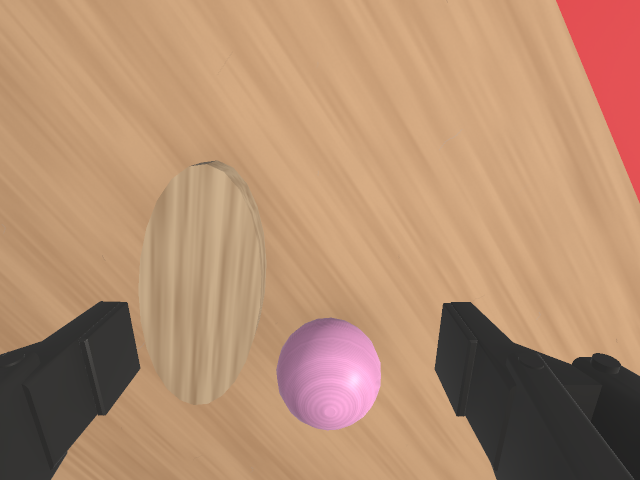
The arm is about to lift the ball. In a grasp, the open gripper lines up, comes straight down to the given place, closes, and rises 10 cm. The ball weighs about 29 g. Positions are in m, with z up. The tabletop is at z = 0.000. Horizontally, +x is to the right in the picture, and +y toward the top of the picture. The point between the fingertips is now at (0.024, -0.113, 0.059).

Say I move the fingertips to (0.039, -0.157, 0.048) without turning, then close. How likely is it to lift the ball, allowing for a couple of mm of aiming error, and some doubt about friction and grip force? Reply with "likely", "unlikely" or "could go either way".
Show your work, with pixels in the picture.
Open fingertips: (211, 420) and (455, 421)
Their height above the table: 0.048 m
Way in: clear.
Between the pads: nothing. They close 0.003 m short of it.
Answer: unlikely
